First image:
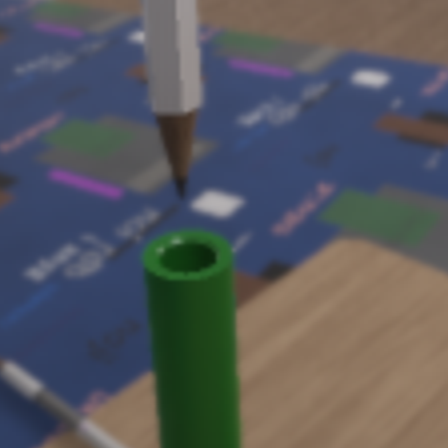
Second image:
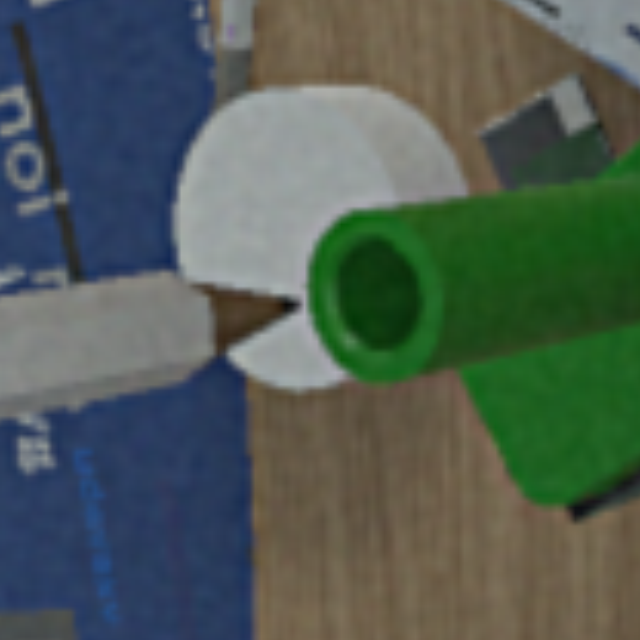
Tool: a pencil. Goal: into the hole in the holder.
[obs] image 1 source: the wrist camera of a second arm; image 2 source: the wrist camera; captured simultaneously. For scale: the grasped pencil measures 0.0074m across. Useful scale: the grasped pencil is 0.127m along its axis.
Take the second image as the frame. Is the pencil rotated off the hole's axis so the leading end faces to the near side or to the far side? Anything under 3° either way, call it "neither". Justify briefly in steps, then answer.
If it were straight, the pencil would be seen about 37° from end-on
It's seen about 37° from end-on
Its tail end leans 37 - 37 = 0°
Final answer: neither
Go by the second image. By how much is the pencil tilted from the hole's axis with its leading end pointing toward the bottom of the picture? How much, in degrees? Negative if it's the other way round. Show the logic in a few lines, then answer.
Leading end at (299, 304)
20 mm back along its center line: (122, 336)
If it were straight, that would be at (122, 336)
The difference has a component of 0.0 px toward the top of the picture
At about 15.66 px/mm, that's 0.0 / 15.66 = 0.0 mm
Its tail end leans asin(0.0 / 20) = 0° that way
Final answer: 0
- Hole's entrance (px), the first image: (187, 254)
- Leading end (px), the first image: (182, 197)
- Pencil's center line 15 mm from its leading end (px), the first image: (175, 99)
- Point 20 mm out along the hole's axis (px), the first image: (178, 127)
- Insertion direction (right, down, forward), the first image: [0.07, 0.93, 0.37]
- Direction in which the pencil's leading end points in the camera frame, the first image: [0.07, 0.93, 0.37]
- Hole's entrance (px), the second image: (372, 297)
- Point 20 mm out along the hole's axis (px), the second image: (213, 326)
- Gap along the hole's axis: 8.8 mm
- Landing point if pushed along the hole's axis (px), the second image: (365, 292)
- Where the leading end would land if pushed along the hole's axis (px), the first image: (185, 251)
